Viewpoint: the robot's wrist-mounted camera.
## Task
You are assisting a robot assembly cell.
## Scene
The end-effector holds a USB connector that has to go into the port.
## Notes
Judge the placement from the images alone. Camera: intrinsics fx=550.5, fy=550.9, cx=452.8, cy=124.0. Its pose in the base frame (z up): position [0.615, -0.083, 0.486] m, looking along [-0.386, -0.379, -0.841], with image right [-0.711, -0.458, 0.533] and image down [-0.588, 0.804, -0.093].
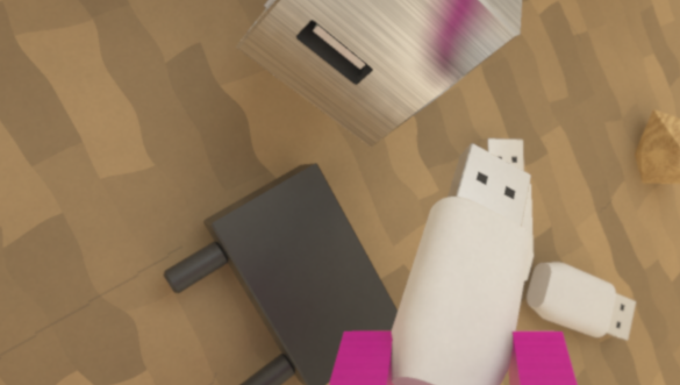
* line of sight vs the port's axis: 38.0°
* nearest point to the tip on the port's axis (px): [327, 67]
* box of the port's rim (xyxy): [294, 18, 374, 85]

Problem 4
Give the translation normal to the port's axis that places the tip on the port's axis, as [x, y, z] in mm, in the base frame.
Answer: [31.7, 3.0, -5.1]
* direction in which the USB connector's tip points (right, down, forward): [0.24, -0.73, 0.65]
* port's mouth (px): [334, 53]

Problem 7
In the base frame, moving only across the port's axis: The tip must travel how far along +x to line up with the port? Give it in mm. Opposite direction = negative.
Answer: 31.7

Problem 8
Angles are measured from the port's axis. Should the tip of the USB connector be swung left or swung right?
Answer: It should be swung left.
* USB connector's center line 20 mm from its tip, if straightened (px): [486, 261]

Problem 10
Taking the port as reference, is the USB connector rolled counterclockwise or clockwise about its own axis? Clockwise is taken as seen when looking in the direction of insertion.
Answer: counterclockwise

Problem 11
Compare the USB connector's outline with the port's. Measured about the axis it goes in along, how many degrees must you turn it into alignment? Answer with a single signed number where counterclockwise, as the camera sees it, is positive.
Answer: -15.1 degrees

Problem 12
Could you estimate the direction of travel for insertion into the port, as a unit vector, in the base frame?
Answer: [0.00, -0.86, -0.51]

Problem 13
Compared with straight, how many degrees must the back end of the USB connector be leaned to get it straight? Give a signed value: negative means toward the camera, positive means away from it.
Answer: -9.3°

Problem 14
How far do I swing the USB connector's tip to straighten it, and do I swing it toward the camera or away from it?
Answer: 9.3°, away from the camera
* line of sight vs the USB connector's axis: 52.6°

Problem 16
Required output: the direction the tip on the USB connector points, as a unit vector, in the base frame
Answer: [0.01, -0.94, -0.35]

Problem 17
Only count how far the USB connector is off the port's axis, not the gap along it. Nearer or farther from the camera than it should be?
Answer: farther
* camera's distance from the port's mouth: 9.1 cm
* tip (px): [495, 164]

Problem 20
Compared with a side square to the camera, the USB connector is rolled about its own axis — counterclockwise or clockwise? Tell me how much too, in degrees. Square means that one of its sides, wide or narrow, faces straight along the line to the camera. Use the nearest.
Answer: 22.6° clockwise
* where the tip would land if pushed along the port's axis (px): [497, 149]

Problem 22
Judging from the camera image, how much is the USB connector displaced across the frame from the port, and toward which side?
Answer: 30.4 mm toward the right

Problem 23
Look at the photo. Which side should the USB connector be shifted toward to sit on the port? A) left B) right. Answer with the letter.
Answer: A
